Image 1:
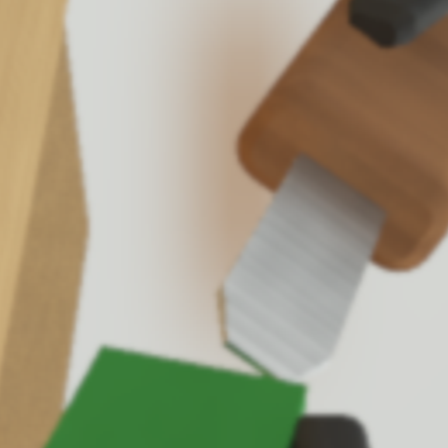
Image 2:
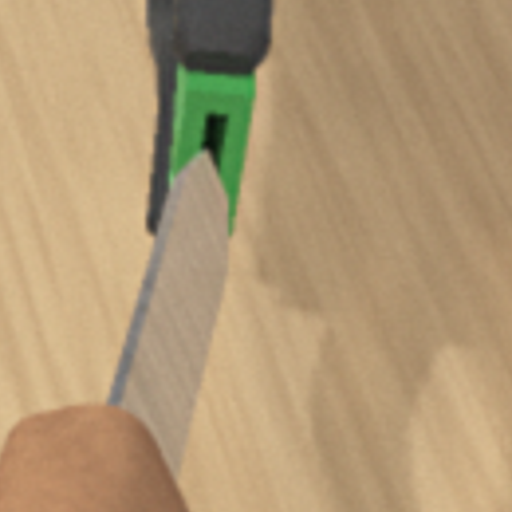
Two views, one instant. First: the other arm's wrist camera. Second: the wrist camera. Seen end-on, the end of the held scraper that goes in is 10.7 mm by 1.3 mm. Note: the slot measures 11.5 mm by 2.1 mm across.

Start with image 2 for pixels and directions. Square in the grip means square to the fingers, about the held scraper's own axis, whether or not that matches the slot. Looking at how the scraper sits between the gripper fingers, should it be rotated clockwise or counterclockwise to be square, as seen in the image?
Clockwise

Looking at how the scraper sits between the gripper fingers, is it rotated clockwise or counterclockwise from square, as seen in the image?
Counterclockwise

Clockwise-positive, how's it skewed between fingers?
-28°

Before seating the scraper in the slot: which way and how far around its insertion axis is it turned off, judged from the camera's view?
counterclockwise 28°

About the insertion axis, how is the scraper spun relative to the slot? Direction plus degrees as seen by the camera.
CCW 28°

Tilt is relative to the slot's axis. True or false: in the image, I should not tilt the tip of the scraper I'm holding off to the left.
False

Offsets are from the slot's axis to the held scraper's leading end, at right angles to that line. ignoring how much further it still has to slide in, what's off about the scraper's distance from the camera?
it's too close

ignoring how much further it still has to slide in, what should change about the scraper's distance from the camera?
make it farther
